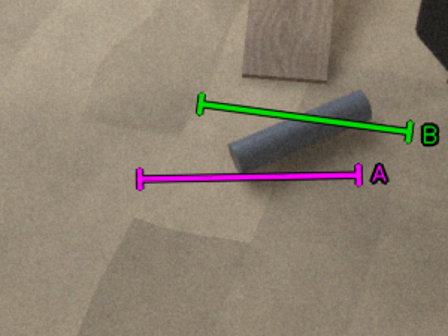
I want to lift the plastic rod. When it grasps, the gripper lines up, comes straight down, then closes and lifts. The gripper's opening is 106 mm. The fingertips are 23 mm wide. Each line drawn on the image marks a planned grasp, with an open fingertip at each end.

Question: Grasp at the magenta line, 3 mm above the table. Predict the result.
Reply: It slips out as the fingers close.
